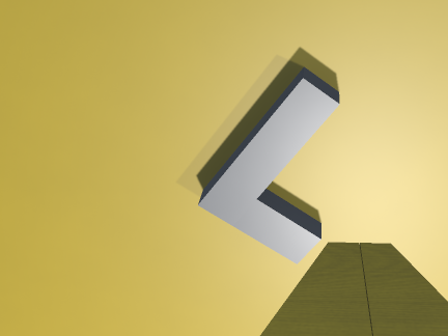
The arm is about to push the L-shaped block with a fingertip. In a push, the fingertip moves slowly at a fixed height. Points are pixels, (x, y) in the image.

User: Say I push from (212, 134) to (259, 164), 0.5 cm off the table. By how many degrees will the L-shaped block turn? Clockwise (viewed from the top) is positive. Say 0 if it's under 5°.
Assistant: 0
